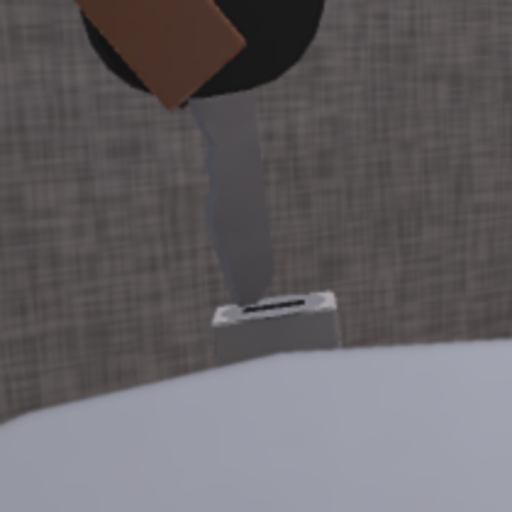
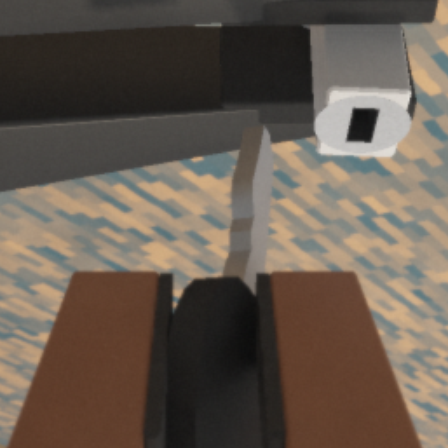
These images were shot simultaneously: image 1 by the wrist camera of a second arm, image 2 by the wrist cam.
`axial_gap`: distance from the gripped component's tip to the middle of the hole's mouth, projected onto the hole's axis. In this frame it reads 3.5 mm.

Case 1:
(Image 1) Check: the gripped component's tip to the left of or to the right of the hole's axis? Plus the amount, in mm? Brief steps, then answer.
Tip at (245, 303), hole at (273, 306)
Gap along the axis ≈ 3.5 mm
Pushed straight in, it lands at (249, 333)
Its miss has a component of 27.3 px to the left
Scale that way ≈ 8.59 px/mm
Offset = 27.3 / 8.59 = 3.2 mm
Answer: 3.2 mm left
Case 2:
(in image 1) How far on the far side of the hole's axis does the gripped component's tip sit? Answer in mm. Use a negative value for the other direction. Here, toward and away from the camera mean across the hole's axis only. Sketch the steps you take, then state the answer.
Image 1: tip at (245, 303), hole at (273, 306)
Image 2: tip at (256, 131), hole at (362, 125)
Let g be the gap along the axis, d the offset away from image 1's camera, and s the offset to the right in image 1
s ≈ -3.2 mm
In image 1 it looks 0.9 mm out along the axis: 0.98 g + 0.18 d = 0.9
In image 2 it looks -13.6 mm across the axis (right is positive): 0.99 d - 0.14 s = -13.6
Solving: g = 3.5 mm, d = -14.2 mm
Answer: -14.2
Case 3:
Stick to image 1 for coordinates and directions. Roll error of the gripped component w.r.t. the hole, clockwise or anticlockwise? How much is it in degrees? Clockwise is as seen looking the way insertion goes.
23 deg anticlockwise
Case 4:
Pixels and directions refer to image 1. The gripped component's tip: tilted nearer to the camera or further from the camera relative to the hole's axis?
Further
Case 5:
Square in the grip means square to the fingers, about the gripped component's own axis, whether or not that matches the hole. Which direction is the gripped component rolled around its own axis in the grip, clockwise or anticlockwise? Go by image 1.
Anticlockwise
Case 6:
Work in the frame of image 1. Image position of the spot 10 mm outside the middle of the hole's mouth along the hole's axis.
(261, 225)
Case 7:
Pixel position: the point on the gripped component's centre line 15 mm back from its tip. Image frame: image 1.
(227, 167)
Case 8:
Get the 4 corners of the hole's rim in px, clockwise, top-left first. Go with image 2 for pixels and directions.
(352, 107), (379, 108), (371, 142), (345, 141)
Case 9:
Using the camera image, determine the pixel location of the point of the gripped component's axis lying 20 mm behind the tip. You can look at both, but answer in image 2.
(242, 274)
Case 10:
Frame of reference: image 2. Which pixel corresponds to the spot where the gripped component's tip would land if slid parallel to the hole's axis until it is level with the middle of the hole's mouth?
(256, 109)
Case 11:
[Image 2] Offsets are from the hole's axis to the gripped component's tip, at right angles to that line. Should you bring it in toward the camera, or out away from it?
Out away from it
